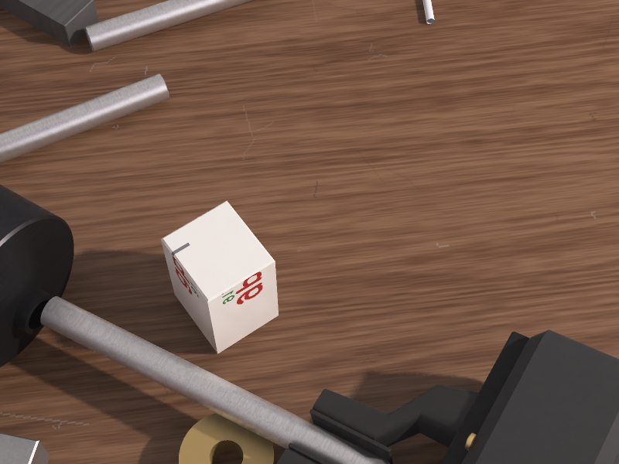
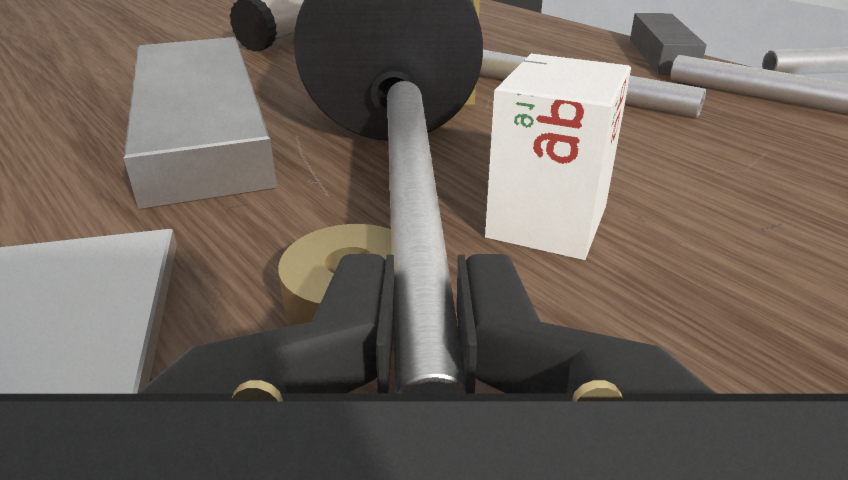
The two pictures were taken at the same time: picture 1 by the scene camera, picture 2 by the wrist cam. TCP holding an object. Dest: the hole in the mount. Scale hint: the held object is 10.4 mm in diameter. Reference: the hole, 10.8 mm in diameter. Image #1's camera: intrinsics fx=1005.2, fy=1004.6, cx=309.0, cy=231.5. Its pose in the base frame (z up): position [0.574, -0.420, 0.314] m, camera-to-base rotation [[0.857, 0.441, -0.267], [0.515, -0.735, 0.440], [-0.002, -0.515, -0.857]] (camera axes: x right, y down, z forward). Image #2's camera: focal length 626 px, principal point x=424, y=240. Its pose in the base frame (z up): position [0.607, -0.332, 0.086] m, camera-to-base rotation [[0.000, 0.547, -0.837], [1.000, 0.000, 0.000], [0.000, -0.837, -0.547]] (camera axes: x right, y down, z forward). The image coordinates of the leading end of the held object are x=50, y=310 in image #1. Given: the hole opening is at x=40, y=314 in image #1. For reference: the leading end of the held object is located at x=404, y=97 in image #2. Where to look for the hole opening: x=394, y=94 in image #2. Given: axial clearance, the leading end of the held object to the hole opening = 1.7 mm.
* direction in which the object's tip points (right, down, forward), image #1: [-0.89, -0.40, 0.24]
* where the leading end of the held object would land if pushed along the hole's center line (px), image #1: x=46, y=308

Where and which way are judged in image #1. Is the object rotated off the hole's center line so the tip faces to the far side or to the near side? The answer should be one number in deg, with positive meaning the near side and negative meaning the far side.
0.9
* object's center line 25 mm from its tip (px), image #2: x=407, y=131

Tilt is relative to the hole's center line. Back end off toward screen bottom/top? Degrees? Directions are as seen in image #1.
Toward screen top, 3.3°

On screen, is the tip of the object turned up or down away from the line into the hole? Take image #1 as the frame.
down
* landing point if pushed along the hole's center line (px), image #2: x=404, y=95

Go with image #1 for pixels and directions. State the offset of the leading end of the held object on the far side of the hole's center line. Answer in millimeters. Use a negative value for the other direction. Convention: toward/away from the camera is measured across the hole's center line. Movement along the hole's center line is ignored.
1

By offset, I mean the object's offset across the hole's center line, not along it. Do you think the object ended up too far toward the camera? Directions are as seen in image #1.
No
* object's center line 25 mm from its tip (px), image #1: x=114, y=342
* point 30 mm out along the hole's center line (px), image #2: x=390, y=134
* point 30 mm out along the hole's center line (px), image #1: x=113, y=358
